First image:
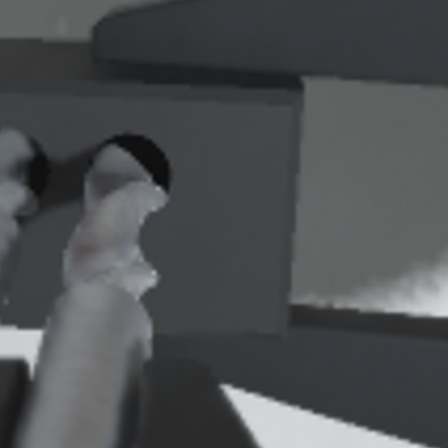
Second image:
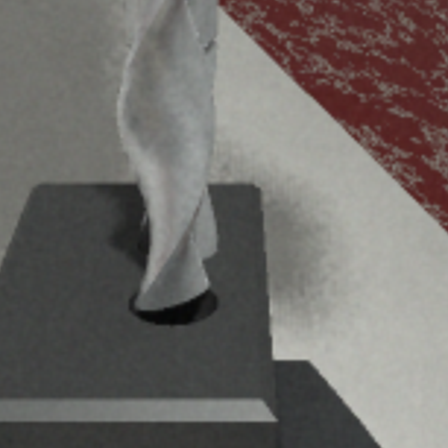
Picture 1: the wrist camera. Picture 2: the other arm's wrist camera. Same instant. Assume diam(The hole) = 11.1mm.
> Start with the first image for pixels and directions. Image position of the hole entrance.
(129, 174)
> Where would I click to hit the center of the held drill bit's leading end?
(129, 177)
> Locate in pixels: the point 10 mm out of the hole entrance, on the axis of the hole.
(124, 199)
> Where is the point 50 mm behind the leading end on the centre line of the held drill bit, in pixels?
(98, 332)
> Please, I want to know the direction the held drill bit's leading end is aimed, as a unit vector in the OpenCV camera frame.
[0.01, -0.47, 0.88]
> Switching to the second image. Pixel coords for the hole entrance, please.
(173, 302)
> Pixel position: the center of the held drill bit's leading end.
(172, 294)
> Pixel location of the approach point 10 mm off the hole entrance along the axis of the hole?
(170, 227)
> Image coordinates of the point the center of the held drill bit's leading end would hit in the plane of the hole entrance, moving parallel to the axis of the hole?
(172, 302)
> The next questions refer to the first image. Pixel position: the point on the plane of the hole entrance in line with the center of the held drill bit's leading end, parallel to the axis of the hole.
(129, 175)
